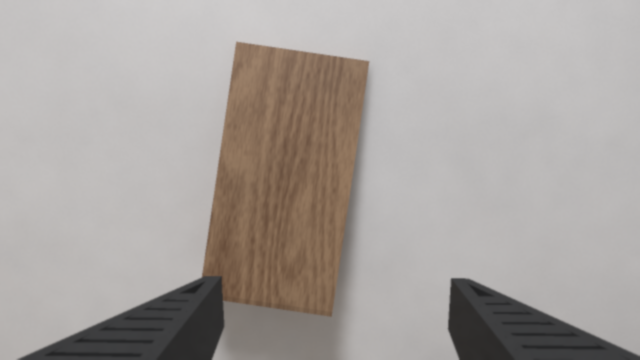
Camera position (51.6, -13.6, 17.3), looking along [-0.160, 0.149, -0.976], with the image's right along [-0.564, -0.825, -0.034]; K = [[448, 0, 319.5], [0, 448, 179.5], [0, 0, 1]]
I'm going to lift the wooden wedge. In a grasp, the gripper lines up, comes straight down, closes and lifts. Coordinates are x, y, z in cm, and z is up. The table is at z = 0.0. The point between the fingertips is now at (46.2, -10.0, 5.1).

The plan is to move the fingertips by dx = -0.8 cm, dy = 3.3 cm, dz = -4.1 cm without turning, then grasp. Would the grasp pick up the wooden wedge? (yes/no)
no
